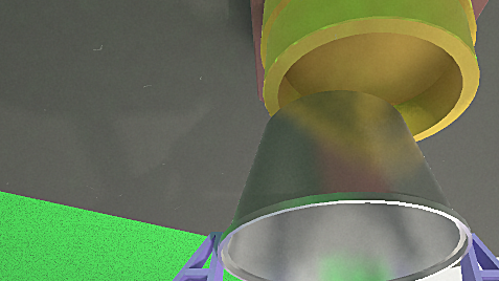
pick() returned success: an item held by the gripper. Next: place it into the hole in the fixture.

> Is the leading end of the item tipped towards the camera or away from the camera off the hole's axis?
Away

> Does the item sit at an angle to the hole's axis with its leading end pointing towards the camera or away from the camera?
Away

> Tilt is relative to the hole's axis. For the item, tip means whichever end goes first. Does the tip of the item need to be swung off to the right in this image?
Yes.

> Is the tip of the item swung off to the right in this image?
No.

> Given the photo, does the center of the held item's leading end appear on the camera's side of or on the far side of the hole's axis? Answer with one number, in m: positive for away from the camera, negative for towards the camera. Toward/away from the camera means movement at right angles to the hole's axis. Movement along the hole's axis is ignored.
0.011

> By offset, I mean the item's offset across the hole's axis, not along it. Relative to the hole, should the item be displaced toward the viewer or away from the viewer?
Toward the viewer

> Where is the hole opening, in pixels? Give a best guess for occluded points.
[367, 102]

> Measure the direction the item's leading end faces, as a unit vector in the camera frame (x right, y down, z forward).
[-0.03, -0.84, 0.55]

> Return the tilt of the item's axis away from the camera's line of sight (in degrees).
52

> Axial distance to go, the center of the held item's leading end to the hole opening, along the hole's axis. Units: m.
0.008 m

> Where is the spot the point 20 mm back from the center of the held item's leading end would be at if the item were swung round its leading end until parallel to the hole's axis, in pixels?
[335, 197]

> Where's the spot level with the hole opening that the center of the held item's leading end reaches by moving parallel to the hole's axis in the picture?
[334, 122]
